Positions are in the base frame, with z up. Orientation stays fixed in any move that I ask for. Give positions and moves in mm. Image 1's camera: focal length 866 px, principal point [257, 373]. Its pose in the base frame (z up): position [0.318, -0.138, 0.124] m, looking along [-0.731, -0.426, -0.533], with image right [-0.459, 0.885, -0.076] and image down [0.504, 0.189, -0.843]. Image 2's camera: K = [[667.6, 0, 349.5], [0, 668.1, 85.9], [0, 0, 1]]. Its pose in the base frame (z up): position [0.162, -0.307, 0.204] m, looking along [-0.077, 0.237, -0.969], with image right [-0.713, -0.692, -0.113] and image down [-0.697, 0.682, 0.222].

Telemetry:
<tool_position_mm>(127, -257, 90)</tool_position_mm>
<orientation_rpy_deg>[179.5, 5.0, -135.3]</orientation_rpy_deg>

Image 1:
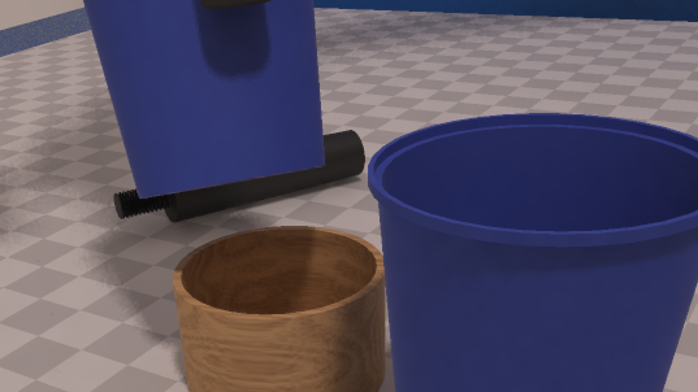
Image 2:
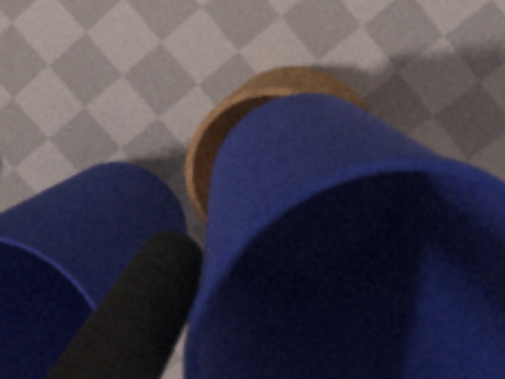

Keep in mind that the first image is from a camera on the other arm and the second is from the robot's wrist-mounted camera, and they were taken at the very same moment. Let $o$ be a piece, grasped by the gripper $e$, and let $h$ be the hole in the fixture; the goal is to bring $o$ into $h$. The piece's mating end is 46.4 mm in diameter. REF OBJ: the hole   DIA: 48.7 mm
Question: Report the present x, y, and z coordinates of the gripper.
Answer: (127, -257, 90)
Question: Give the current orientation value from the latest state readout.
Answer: [179.5, 5.0, -135.3]
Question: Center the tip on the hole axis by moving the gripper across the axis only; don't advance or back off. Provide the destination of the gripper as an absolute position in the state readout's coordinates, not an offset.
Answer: (131, -244, 90)
